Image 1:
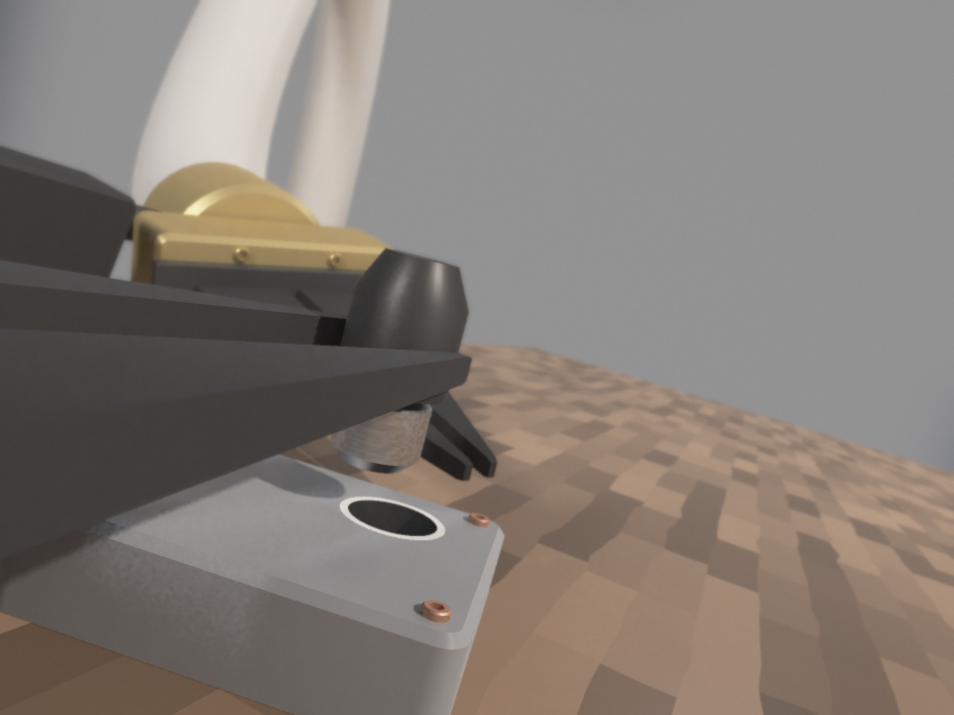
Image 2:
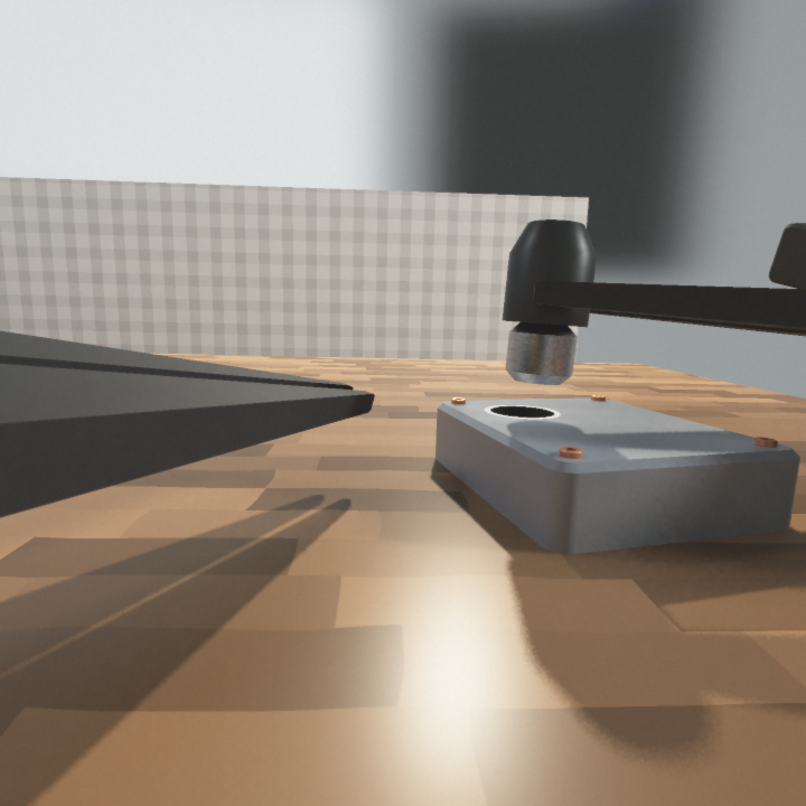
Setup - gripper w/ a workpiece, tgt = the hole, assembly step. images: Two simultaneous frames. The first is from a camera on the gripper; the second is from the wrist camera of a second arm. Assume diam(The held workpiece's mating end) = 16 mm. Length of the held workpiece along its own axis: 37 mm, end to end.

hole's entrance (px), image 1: (392, 517)
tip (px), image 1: (372, 461)
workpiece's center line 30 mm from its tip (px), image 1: (412, 296)
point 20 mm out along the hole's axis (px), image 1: (422, 409)
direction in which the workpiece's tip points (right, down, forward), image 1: [-0.25, 0.96, 0.14]
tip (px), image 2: (537, 381)
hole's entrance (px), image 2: (522, 411)
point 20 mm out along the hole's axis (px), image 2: (527, 333)
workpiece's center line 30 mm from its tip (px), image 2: (552, 255)
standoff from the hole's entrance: 8.6 mm
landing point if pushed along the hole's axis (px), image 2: (534, 416)
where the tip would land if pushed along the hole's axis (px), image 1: (359, 507)
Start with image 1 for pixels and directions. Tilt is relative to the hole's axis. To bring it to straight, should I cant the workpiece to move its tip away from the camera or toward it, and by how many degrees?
Tip toward the camera, 3°
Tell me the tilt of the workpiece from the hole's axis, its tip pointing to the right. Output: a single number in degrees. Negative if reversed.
1
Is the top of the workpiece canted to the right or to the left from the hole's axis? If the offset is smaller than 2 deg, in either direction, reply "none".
none
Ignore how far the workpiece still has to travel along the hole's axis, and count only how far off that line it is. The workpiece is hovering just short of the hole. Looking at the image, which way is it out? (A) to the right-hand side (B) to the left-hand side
B
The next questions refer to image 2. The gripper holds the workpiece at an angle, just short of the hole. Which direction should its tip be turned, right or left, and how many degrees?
Right, 3 degrees
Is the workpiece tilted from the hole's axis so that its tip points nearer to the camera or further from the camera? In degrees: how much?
nearer, 1 deg
